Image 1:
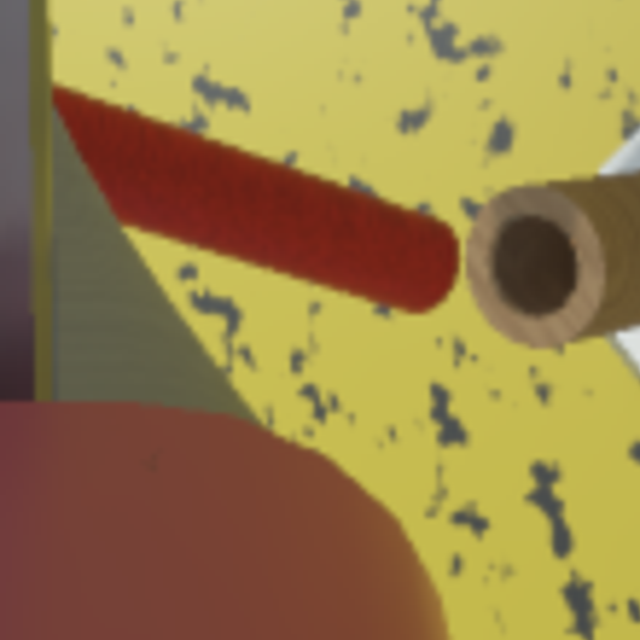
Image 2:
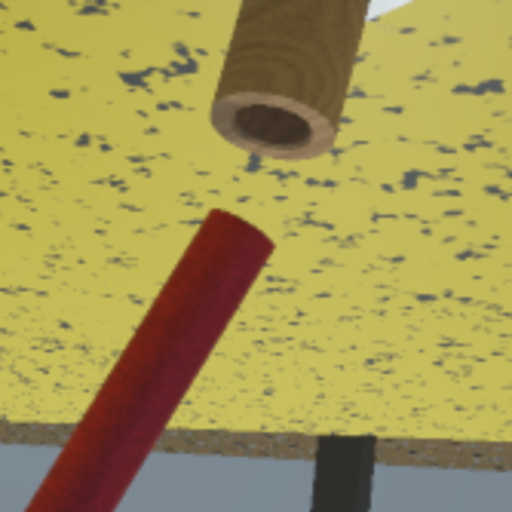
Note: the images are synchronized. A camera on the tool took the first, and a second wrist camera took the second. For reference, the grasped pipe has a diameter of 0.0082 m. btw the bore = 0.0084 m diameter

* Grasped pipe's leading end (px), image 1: (421, 265)
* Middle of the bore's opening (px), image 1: (532, 266)
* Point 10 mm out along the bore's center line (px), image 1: (463, 278)
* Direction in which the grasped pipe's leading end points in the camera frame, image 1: [0.73, 0.27, 0.62]
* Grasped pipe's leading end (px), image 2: (242, 229)
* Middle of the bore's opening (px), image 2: (271, 127)
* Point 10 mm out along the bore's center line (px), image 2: (249, 209)
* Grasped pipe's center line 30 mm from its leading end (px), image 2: (97, 465)
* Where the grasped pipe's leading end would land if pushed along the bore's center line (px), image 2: (265, 143)
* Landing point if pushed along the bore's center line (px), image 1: (496, 252)
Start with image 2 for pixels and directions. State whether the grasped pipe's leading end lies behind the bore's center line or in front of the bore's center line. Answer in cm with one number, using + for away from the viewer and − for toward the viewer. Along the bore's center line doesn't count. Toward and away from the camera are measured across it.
0.4
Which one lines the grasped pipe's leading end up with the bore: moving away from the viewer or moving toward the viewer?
Toward
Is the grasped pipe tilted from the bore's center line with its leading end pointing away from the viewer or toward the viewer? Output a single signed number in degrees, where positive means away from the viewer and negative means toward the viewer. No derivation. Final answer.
-9
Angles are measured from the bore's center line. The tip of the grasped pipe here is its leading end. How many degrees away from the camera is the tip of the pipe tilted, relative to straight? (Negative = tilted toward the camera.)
-9°
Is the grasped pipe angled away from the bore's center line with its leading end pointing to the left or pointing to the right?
Right
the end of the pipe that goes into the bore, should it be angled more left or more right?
left
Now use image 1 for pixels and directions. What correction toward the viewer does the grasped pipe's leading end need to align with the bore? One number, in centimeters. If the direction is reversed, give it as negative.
0.3
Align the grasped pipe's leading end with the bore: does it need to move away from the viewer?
No
